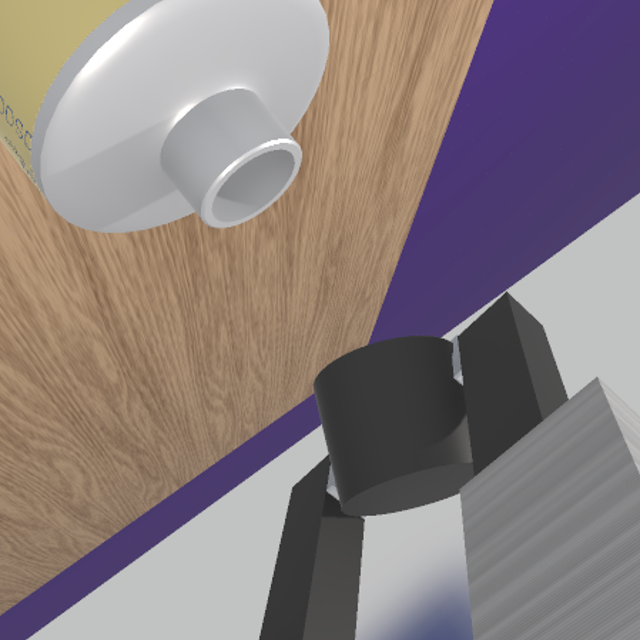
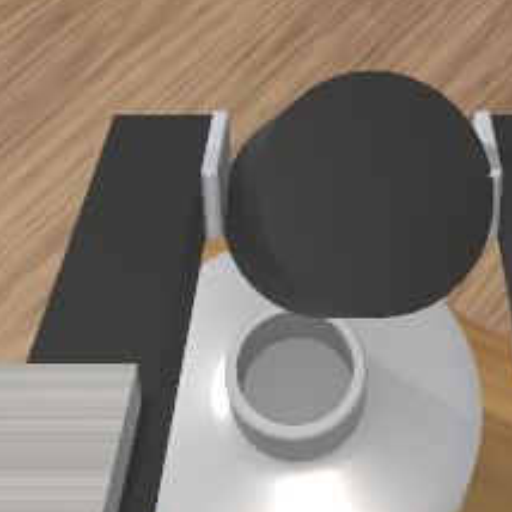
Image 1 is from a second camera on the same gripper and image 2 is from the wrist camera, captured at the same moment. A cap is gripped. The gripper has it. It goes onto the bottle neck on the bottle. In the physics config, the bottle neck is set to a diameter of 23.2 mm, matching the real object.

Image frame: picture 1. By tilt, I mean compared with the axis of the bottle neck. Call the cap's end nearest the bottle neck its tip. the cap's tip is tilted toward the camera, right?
no
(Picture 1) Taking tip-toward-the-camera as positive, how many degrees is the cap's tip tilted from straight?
-13.8 degrees
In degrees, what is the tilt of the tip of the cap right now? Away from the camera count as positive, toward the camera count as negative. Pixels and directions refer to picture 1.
+13.8°
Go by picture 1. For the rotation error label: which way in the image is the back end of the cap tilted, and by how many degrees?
Left, 22.1°
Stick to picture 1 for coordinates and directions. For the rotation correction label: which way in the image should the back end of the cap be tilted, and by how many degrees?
Right, 22.1°
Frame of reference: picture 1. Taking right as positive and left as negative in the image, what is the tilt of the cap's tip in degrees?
22.1°
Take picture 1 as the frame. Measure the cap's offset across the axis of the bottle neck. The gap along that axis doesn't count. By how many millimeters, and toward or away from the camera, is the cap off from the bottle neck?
9.0 mm away from the camera.
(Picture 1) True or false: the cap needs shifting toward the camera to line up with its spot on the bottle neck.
True
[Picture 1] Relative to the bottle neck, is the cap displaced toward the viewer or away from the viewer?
Away from the viewer
